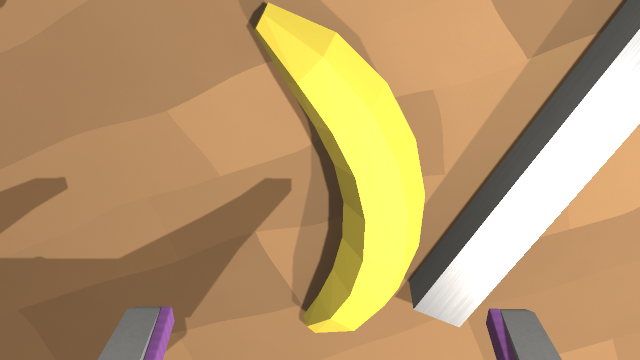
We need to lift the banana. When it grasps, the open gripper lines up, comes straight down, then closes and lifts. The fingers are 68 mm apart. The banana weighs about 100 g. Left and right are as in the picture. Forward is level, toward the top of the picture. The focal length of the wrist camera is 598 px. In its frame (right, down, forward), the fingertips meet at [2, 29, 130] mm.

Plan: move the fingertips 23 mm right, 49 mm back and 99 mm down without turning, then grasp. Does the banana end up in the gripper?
No
